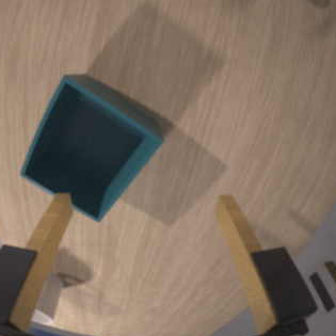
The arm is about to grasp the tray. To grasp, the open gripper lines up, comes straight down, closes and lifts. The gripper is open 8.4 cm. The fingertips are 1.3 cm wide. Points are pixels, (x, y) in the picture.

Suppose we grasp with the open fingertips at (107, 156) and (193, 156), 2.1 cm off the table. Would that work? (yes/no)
yes
